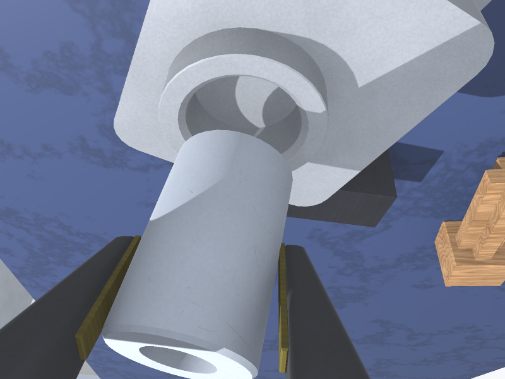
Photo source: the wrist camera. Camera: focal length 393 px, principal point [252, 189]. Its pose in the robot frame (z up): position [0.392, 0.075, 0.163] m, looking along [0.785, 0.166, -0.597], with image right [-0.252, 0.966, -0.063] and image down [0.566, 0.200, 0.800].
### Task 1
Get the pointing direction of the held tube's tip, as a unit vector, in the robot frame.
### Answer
[-0.02, 0.14, -0.99]

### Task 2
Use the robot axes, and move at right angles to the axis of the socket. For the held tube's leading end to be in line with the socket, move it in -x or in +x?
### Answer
-x

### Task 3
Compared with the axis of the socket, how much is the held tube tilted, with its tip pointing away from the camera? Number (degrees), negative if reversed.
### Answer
0

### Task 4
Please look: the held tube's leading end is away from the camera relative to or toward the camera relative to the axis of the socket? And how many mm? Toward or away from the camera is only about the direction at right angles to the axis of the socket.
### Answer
6.6 mm away

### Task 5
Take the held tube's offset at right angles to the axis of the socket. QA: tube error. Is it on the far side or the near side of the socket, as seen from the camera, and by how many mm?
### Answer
Far side, 6.6 mm

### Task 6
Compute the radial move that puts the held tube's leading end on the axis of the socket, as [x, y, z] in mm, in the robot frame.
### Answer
[-6.7, 0.0, 0.0]

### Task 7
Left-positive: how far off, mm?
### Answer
1.0 mm

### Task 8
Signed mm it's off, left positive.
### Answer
1.0 mm

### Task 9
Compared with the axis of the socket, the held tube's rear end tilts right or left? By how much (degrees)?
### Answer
8 deg left

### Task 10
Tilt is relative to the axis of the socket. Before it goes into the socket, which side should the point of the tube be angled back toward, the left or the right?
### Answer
It should be angled back toward the left.
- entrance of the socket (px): [242, 128]
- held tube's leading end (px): [234, 173]
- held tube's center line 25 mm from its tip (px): [213, 244]
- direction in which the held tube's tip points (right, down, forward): [0.20, -0.78, 0.60]
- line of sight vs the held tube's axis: 52 deg
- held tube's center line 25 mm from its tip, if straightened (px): [226, 246]
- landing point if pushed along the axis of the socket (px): [238, 142]
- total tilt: 8 deg
